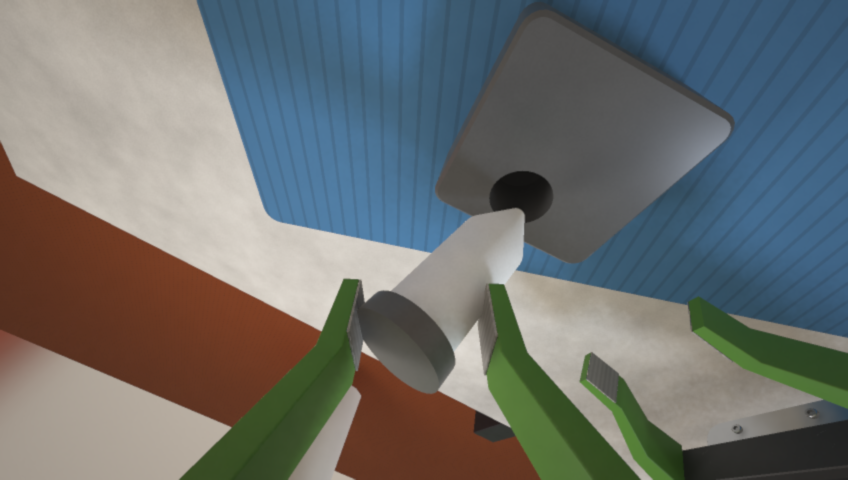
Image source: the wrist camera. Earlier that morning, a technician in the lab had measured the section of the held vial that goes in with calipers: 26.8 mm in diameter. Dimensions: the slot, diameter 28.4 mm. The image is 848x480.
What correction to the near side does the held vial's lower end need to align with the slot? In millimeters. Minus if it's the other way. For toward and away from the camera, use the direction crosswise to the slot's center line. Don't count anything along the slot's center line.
1.5

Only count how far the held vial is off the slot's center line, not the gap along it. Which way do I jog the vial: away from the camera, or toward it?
toward

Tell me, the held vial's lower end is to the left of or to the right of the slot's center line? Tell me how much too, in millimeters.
left, 1.4 mm

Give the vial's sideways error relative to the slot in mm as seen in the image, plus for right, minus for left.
-1.4 mm

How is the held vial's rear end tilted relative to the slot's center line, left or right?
left

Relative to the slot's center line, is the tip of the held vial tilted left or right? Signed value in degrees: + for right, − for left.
25

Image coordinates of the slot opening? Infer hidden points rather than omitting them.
(520, 198)

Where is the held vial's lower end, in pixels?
(517, 214)

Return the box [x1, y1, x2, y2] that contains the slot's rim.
[489, 171, 553, 223]

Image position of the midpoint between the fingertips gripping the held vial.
(423, 302)

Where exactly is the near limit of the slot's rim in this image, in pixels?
(520, 170)

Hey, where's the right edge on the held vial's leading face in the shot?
(524, 216)

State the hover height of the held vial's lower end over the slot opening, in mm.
11.0 mm

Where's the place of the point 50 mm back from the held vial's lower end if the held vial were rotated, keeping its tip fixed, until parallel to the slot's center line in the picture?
(517, 303)

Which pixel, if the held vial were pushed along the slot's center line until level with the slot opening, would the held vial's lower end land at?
(517, 201)
